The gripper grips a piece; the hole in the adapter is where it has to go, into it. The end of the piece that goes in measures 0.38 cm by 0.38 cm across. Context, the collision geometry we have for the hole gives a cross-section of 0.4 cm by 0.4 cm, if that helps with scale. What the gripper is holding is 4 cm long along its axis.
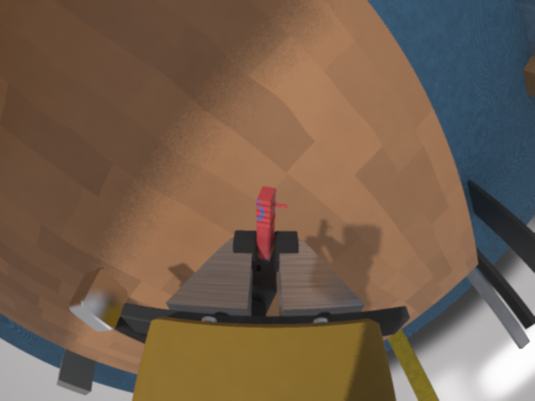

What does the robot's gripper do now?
Tilt the piece's back end 11° right and 3° away from the camera, pivoting on its tip. Roll it 13° counterclockwise, as seen from its back end. Shift the piece 2.8 mm left and 0.7 mm towards the camera. Then guide it straight in.

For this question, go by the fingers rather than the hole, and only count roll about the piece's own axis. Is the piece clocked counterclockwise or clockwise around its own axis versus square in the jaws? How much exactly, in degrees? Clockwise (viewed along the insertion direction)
Can't tell exactly from this view: probably between 37° clockwise and 4° counterclockwise. A closer look or another angle would help.

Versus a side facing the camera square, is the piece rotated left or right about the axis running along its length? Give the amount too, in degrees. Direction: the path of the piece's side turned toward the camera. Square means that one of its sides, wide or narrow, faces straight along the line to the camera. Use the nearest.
Hard to tell from this view: somewhere between 30° left and 11° right. A closer look or another angle would help.
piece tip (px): (265, 259)
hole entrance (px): (257, 267)
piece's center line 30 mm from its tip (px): (266, 212)
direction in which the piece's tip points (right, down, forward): [-0.01, 0.80, 0.60]

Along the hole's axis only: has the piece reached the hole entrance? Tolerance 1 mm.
no
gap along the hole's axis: 7.3 mm
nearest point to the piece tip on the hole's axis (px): (259, 258)
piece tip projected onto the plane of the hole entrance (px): (262, 268)
